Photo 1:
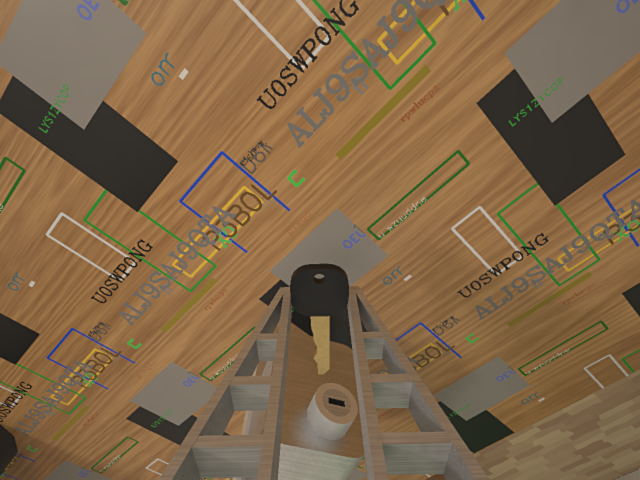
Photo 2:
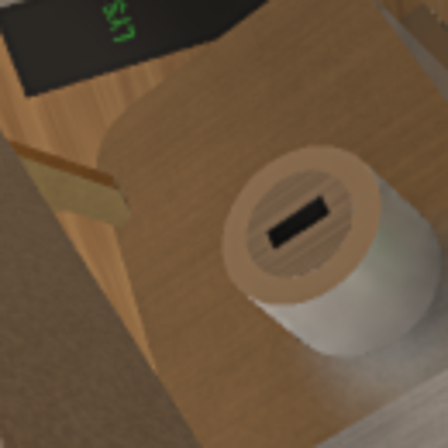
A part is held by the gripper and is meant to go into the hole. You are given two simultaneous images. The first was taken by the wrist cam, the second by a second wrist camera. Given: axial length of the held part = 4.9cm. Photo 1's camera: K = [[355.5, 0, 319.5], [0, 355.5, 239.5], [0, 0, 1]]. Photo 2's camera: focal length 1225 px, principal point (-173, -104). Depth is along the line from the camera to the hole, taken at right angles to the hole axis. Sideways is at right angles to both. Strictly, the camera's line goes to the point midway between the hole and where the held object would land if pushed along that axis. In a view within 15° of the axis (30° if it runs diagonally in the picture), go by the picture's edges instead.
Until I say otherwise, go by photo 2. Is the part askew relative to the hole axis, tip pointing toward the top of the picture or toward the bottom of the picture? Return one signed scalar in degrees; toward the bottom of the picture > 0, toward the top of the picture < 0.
-19
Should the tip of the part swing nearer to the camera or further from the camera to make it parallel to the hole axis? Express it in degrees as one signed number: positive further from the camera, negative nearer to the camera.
+7
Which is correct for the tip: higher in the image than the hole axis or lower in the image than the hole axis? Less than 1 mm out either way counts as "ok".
lower
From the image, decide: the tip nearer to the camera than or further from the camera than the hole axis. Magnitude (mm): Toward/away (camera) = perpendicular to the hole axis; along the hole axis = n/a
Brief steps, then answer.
Photo 2: tip at (124, 213), hole at (297, 223)
Photo 1: tip at (320, 372), hole at (336, 402)
Let g be the gap along the axis, d the offset away from photo 2's camera, and s the offset downward in photo 2
s ≈ 10.9 mm
In photo 2 it looks 12.8 mm out along the axis: 0.71 g + 0.7 d - 0.04 s = 12.8
In photo 1 it looks -10.7 mm across the axis (right is positive): -0.75 d - 0.67 s = -10.7
Solving: g = 14.2 mm, d = 4.5 mm
=> 4.5 mm further
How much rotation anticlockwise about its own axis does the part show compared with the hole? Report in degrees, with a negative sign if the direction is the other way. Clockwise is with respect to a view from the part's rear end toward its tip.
0
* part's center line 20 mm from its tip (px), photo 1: (320, 333)
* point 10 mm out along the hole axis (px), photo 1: (345, 386)
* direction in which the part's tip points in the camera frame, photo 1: [0.01, 0.88, 0.48]
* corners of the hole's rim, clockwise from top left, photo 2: (265, 232), (321, 194), (331, 213), (274, 251)
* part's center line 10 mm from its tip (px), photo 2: (40, 184)
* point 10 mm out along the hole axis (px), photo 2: (240, 172)
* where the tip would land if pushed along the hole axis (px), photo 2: (207, 280)
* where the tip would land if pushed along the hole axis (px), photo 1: (309, 395)
